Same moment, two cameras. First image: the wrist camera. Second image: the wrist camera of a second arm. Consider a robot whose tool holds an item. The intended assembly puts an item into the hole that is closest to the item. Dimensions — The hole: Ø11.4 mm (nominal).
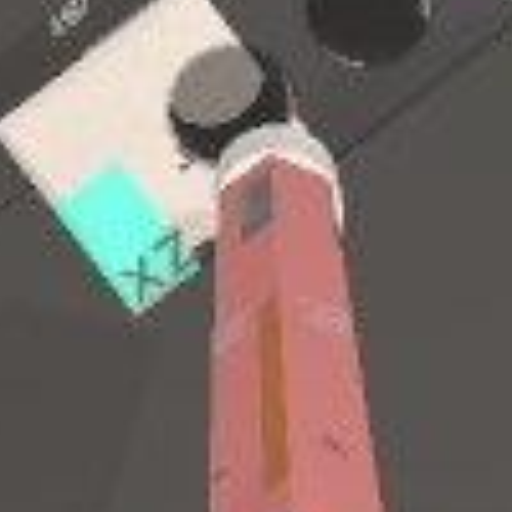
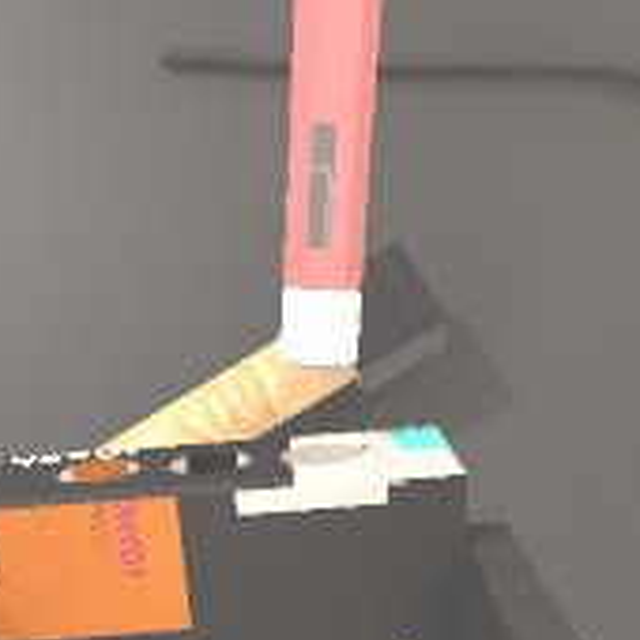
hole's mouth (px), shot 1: (232, 110)
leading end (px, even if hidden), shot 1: (275, 183)
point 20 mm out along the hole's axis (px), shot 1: (255, 148)
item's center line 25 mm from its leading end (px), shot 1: (280, 266)
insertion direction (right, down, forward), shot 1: [-0.13, -0.05, 0.99]
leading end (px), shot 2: (318, 364)
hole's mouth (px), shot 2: (320, 451)
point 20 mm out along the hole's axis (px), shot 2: (311, 306)
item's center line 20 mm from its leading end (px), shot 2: (326, 215)
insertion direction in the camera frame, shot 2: [0.07, 0.92, 0.38]
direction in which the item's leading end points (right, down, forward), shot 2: [-0.05, 0.92, 0.38]
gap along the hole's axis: 11.1 mm
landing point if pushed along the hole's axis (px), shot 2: (322, 440)
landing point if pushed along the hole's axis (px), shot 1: (261, 160)
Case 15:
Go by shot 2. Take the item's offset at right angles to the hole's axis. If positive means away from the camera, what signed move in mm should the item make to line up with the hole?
-5.4 mm
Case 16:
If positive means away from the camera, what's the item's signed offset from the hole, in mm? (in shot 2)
+5.4 mm
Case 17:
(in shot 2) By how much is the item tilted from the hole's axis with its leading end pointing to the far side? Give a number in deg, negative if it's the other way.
0
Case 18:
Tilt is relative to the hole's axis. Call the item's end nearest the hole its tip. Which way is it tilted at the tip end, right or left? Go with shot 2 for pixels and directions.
left
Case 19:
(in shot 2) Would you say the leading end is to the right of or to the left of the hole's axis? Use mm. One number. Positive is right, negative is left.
0.4
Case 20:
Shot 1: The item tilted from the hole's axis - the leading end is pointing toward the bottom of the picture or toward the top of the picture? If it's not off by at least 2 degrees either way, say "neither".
up
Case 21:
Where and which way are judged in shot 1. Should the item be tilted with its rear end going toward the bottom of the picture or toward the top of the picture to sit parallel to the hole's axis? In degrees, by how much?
4 degrees up
